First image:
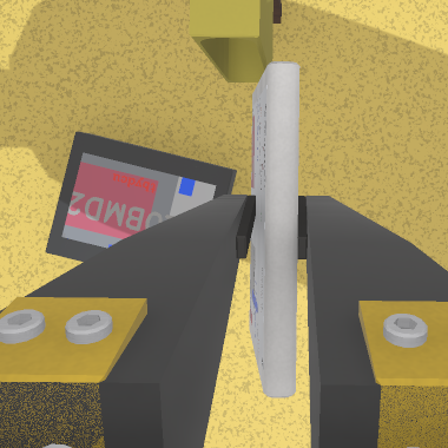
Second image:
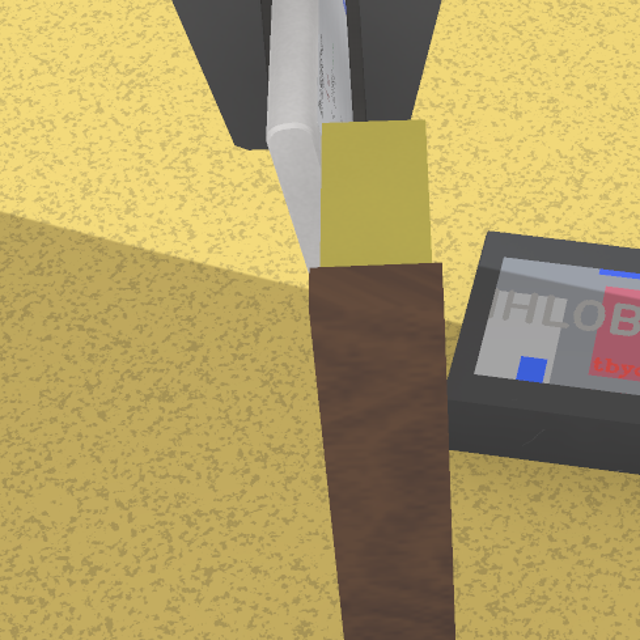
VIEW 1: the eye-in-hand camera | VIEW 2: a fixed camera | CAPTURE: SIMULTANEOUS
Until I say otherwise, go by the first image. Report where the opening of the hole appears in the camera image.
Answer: (239, 64)
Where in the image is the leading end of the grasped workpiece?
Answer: (272, 80)
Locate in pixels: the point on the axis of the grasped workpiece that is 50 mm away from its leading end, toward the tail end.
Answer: (270, 261)
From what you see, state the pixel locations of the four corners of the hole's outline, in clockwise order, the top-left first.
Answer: (196, 37), (254, 38), (268, 82), (229, 81)
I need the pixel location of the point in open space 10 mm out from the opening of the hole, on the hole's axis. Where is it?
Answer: (239, 100)
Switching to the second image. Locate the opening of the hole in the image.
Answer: (383, 272)
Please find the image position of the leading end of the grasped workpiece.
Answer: (326, 256)
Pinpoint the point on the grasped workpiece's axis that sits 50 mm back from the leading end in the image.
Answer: (328, 64)
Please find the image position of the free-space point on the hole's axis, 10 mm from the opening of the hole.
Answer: (382, 230)
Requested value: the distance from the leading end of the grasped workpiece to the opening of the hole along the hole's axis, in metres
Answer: 0.004 m
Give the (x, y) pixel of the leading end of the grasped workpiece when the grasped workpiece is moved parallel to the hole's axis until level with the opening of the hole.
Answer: (326, 275)
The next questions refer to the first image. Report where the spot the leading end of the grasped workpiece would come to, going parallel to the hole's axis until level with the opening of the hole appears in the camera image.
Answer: (272, 65)
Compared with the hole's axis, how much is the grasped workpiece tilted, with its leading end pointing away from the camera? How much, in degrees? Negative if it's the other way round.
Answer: 0
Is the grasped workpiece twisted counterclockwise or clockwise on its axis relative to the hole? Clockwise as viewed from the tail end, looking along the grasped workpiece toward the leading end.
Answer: Clockwise
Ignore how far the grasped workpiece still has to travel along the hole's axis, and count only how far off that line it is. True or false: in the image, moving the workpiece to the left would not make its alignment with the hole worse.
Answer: True
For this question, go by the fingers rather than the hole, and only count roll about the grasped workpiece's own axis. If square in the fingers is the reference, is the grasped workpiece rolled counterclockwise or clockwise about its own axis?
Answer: Clockwise
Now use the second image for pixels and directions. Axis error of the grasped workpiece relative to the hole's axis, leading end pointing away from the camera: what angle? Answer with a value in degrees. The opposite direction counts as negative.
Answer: 0
